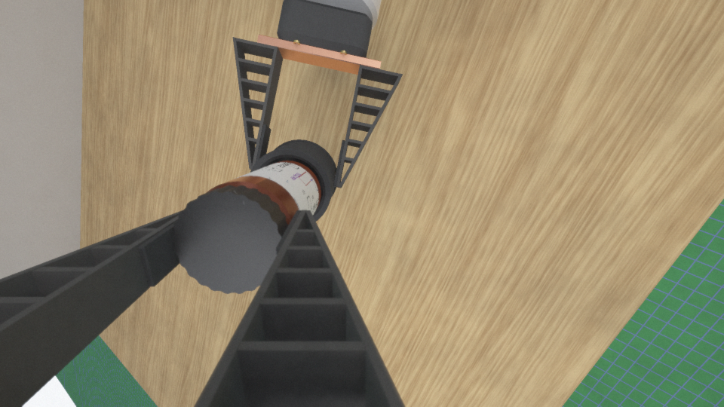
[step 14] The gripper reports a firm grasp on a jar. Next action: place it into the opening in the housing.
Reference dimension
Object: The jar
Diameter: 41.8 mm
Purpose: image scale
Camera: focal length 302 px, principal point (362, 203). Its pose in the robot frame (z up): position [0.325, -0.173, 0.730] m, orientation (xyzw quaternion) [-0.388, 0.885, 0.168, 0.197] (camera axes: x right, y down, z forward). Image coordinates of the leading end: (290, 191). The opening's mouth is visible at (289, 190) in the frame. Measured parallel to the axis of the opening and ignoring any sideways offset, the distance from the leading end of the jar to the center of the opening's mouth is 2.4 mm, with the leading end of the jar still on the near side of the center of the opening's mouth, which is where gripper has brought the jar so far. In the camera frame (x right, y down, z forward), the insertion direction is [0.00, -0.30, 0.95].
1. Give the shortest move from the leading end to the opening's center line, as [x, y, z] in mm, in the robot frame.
[0.7, 0.6, 0.5]
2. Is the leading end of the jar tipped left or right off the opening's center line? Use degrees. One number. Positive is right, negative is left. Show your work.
Leading end at (290, 191)
50 mm back along its center line: (266, 211)
If it were straight, that would be at (268, 218)
The difference has a component of 0.9 px left
At about 1.97 px/mm, that's 0.9 / 1.97 = 0.5 mm
Its rear end leans asin(0.5 / 50) = 1° that way, so its leading end points right
Answer: 1
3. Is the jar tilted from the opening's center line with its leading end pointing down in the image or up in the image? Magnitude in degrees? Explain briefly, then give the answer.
Leading end at (290, 191)
50 mm back along its center line: (266, 211)
If it were straight, that would be at (268, 218)
The difference has a component of 6.3 px up in the image
At about 1.86 px/mm, that's 6.3 / 1.86 = 3.4 mm
Its rear end leans asin(3.4 / 50) = 4° that way, so its leading end points down in the image
Answer: down, 4 deg
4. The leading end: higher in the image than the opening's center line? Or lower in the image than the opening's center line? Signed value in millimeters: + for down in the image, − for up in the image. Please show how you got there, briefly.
Leading end at (290, 191), opening at (289, 190)
Gap along the axis ≈ 2.4 mm
Pushed straight in, it lands at (290, 190)
Its miss has a component of 0.0 px down in the image
Scale that way ≈ 1.43 px/mm
Offset = 0.0 / 1.43 = 0.0 mm
Answer: 0.0
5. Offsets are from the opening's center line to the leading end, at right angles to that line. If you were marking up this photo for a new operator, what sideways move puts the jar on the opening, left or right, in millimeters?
Left, 1.1 mm
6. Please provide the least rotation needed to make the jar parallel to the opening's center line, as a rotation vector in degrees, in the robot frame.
[-2, -3, -2]
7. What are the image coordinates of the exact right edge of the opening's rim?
(322, 190)
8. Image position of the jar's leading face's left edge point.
(261, 191)
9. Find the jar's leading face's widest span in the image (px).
58 px
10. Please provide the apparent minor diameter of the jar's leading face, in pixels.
54 px
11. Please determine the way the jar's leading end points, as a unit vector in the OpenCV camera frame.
[0.01, -0.24, 0.97]
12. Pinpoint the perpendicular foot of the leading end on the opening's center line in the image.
(288, 191)
